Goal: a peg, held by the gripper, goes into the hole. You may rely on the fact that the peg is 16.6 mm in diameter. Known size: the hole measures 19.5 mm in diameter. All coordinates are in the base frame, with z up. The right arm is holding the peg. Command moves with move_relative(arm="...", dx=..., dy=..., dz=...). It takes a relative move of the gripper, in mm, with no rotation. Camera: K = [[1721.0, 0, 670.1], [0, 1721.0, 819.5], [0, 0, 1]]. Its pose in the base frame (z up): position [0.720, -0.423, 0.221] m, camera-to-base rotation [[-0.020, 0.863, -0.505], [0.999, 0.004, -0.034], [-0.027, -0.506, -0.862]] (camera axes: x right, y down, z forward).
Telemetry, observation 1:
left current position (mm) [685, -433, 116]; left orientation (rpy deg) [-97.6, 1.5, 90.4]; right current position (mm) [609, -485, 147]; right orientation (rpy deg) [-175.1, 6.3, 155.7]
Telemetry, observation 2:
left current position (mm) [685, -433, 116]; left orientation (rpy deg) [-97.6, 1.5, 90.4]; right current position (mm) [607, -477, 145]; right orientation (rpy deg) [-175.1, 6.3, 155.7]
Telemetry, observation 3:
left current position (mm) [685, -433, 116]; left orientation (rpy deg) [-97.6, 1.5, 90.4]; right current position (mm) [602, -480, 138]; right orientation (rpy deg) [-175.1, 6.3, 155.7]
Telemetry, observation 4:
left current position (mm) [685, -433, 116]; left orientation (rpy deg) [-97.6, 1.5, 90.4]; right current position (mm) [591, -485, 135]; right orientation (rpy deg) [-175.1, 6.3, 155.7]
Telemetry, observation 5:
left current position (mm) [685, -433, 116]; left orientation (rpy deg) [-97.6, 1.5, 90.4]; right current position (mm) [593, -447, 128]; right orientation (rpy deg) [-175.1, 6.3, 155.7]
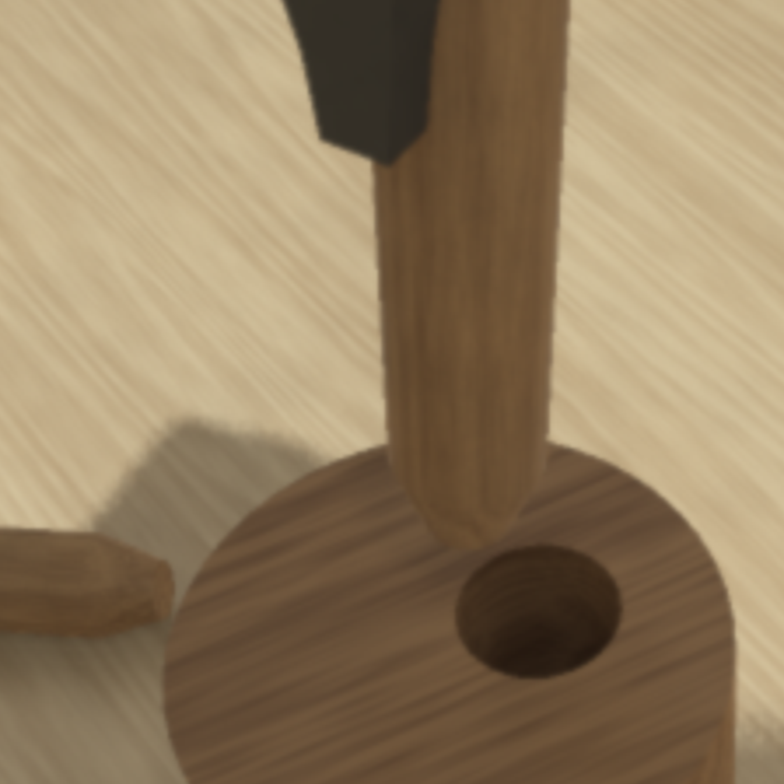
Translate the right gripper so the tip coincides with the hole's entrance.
move_relative(arm="right", dx=1, dy=6, dz=-15)
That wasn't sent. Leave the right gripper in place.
move_relative(arm="right", dx=0, dy=0, dz=0)
